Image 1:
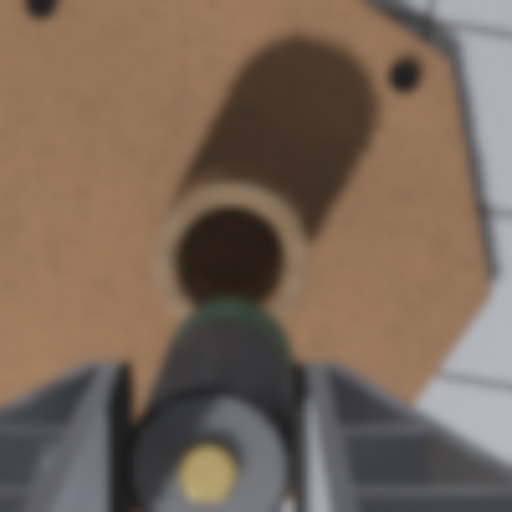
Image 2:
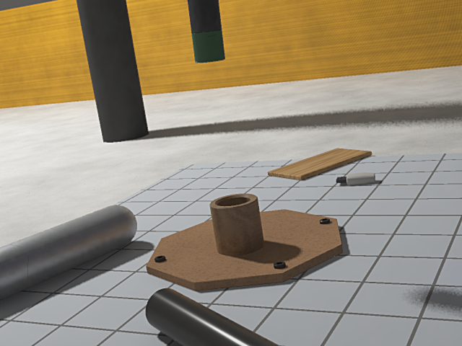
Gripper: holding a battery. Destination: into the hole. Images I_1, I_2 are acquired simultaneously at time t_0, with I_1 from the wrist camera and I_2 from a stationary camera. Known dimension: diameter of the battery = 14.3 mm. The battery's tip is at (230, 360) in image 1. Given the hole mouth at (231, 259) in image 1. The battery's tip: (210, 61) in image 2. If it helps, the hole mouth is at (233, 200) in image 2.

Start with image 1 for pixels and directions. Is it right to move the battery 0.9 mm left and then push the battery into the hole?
Yes. It's already straight, so go ahead.
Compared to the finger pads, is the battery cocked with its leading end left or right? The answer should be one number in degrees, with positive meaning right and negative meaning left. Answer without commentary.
+1
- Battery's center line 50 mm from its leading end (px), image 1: (208, 470)
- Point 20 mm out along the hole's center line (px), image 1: (229, 282)
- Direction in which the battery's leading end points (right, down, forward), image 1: [0.02, -0.15, 0.99]
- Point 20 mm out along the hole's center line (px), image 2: (227, 161)
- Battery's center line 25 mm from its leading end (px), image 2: (203, 7)
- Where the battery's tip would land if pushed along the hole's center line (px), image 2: (231, 201)
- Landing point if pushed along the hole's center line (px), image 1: (237, 264)
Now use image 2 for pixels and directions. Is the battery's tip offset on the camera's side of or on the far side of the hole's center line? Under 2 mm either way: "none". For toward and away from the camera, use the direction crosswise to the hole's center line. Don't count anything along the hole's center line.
none
